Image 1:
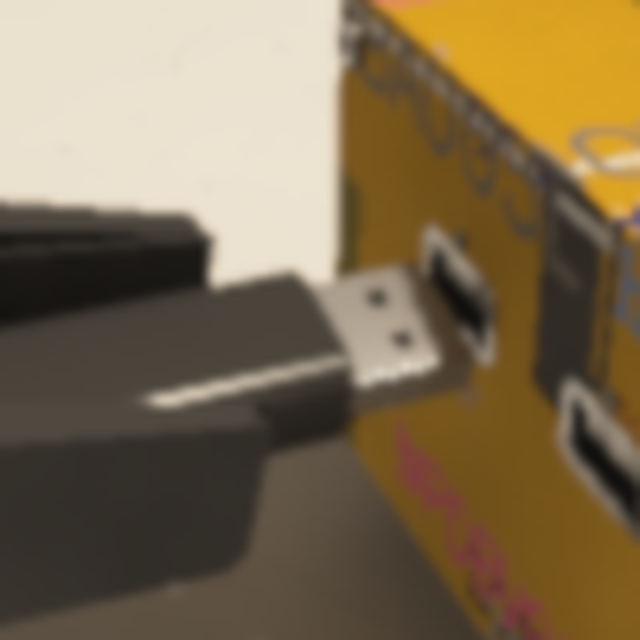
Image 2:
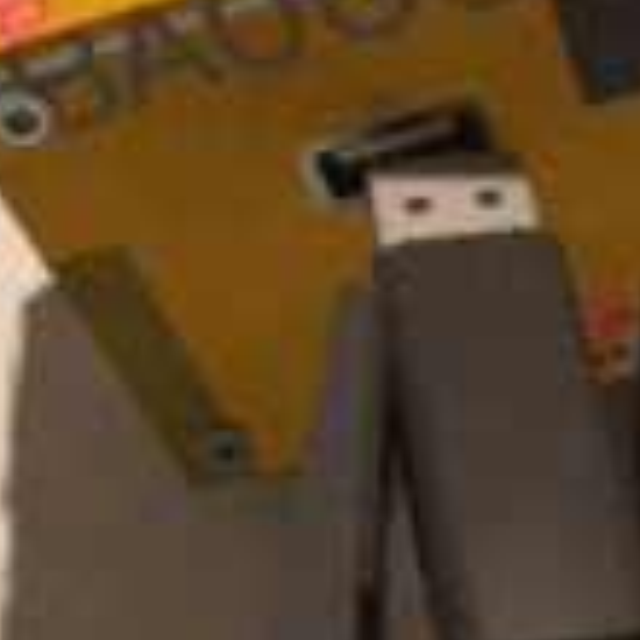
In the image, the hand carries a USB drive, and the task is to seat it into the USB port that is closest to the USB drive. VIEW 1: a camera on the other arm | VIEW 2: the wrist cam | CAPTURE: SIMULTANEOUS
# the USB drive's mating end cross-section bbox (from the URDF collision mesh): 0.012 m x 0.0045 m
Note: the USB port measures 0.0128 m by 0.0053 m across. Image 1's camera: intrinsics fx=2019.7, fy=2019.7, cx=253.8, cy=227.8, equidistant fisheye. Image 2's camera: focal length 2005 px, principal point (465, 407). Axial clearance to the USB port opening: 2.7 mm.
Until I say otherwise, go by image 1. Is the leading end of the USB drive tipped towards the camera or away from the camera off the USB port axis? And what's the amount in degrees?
away, 4°
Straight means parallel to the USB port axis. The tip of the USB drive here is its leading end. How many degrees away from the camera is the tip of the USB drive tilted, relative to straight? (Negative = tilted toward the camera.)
4°
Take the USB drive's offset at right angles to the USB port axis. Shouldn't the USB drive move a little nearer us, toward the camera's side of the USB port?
No
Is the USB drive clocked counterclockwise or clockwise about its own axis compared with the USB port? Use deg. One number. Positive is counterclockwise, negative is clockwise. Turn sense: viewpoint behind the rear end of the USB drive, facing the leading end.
-17
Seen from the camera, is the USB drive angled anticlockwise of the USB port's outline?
No
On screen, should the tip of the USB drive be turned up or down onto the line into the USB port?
down
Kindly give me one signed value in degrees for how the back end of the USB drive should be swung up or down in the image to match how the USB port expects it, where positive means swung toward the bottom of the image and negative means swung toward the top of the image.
-2°
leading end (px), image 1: (444, 324)
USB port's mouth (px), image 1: (458, 294)
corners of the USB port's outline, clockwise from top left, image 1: (431, 236), (490, 301), (487, 354), (429, 287)
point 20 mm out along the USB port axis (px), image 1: (245, 331)
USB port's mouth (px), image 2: (399, 156)
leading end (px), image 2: (442, 176)
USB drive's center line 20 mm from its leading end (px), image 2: (484, 356)
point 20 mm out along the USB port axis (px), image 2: (415, 338)
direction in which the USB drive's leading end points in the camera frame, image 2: [-0.16, -0.71, 0.68]
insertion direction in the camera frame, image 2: [-0.08, -0.74, 0.67]
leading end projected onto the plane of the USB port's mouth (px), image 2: (439, 153)
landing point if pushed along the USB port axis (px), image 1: (472, 319)
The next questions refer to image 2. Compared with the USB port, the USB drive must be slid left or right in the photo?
Left
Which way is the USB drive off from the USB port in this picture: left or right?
right
